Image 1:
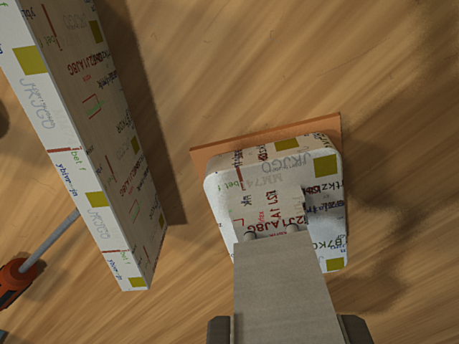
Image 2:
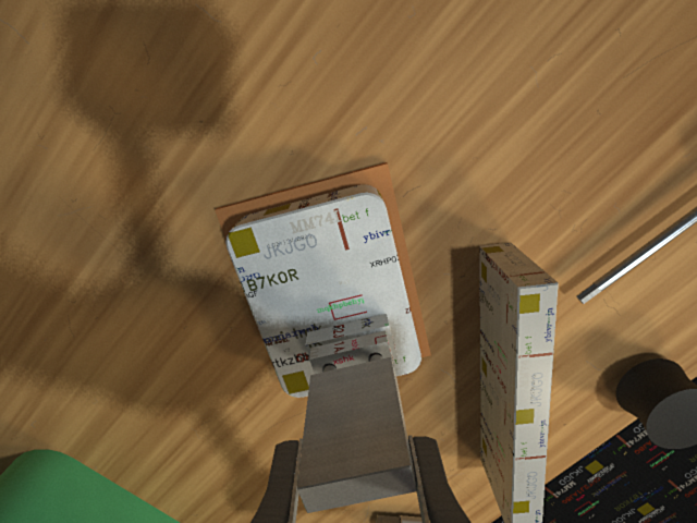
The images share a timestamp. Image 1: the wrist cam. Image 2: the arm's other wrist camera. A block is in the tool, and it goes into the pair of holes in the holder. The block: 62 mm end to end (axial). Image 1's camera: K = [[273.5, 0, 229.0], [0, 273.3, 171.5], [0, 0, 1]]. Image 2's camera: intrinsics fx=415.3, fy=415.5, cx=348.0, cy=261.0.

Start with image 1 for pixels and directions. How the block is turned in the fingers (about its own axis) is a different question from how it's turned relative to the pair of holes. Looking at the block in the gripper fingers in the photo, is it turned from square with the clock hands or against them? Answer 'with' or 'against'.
against
